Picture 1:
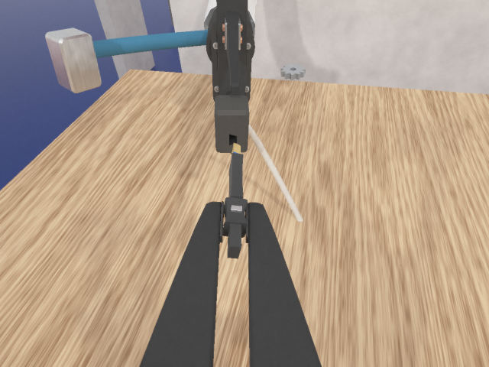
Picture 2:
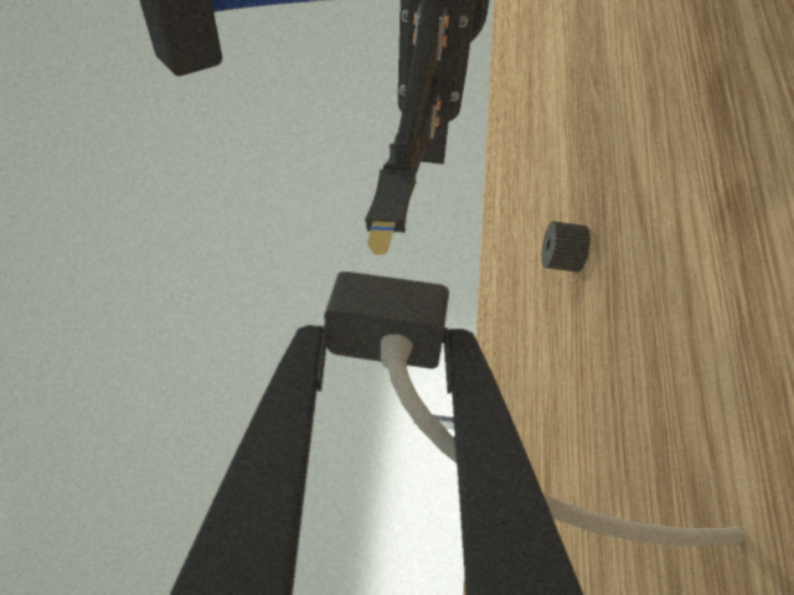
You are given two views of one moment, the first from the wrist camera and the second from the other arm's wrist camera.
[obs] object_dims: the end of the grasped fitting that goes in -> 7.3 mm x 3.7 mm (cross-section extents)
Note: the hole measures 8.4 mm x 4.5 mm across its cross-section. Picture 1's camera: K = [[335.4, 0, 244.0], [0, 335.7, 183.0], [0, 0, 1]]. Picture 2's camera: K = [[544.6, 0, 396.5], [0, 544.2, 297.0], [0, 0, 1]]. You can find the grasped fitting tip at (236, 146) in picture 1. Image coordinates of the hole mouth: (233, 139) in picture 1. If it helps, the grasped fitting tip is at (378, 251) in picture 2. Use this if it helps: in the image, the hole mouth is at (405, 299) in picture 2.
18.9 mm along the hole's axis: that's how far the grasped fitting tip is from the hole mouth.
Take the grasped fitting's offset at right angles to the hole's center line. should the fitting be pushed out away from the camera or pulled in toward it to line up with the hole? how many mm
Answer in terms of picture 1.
pushed out away from the camera, 11.3 mm
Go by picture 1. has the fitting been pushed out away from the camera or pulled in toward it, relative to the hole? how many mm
pulled in toward the camera, 11.3 mm
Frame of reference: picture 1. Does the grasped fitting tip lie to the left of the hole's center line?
No
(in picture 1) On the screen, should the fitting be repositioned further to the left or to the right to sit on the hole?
It should be repositioned further to the left.
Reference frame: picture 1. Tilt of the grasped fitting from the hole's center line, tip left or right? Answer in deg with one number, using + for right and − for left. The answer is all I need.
2
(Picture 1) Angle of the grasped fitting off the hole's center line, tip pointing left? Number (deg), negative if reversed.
-2
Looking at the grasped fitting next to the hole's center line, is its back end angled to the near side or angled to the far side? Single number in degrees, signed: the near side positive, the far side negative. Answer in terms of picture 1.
0
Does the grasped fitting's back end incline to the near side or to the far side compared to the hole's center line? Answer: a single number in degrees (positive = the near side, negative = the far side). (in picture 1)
0
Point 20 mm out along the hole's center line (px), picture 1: (233, 164)
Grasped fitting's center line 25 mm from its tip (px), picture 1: (235, 183)
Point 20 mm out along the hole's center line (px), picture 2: (415, 251)
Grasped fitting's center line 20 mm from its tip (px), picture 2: (389, 208)
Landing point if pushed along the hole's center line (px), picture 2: (365, 296)
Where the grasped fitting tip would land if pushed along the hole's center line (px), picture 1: (235, 123)
